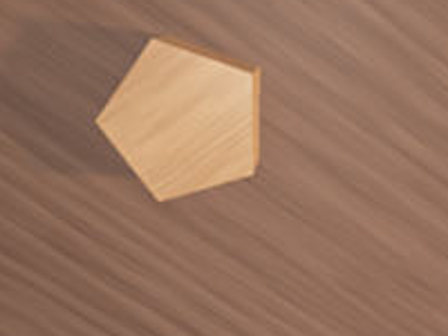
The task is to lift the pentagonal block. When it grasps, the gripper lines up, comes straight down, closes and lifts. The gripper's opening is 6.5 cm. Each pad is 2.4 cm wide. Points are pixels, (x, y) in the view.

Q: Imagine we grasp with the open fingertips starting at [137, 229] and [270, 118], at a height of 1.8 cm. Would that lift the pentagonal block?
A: No.
